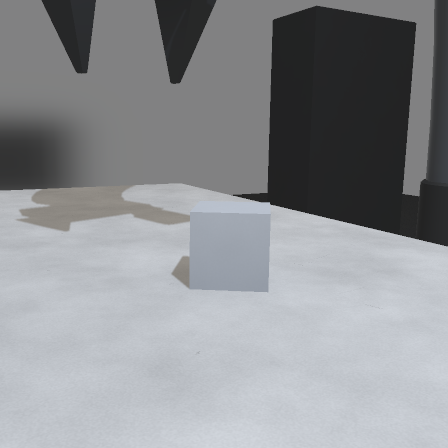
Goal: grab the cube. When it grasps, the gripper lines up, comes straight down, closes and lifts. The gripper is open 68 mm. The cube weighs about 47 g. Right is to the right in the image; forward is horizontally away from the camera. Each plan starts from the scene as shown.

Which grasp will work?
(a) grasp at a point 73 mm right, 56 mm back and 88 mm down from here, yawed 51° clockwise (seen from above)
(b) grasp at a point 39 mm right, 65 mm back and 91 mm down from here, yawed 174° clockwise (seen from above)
(a)

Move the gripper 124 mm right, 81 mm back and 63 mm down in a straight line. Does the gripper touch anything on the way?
No.

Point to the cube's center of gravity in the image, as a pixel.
(231, 243)

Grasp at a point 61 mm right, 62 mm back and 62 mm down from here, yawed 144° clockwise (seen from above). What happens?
The fingers miss it, and close on air.

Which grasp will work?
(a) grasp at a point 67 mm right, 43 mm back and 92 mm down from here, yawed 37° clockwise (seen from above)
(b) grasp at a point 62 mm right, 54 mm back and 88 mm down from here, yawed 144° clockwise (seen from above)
(b)

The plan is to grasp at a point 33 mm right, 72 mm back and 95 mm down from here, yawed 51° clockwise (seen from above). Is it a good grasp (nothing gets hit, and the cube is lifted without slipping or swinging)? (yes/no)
no

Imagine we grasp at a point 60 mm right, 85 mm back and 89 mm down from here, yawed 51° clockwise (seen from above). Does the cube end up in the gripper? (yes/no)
yes
